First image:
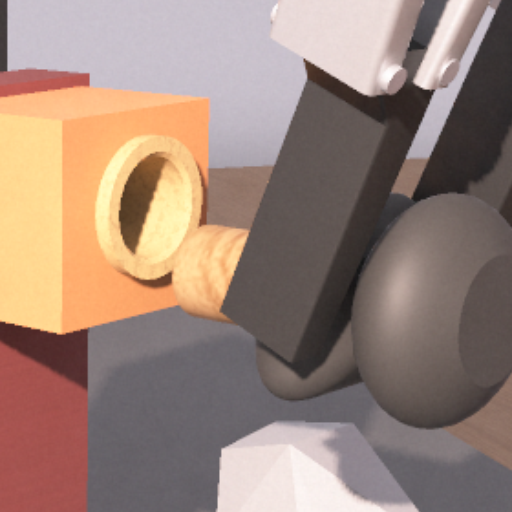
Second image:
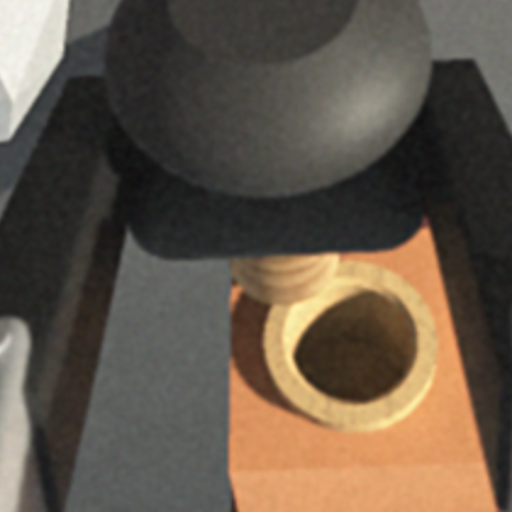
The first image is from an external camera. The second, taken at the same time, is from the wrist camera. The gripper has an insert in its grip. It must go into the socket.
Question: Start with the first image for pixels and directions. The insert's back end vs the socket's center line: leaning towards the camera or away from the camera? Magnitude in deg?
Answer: 0 deg

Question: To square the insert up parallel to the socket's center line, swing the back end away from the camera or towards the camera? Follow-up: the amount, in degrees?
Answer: 0 deg

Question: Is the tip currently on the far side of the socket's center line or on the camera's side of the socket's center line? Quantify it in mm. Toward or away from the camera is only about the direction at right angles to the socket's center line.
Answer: 13 mm to the far side

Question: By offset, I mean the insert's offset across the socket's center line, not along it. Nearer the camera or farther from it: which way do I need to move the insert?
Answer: Nearer the camera.
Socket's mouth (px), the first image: (156, 208)
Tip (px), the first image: (200, 270)
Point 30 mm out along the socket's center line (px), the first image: (282, 226)
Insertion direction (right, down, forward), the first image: [-0.67, -0.16, 0.73]
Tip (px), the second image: (283, 257)
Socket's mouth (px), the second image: (350, 338)
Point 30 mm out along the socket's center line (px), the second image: (352, 244)
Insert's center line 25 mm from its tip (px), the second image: (277, 175)
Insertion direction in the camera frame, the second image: [0.04, 0.67, 0.74]
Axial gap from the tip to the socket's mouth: 3 mm
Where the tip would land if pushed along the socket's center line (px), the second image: (284, 266)
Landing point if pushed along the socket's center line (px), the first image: (189, 268)
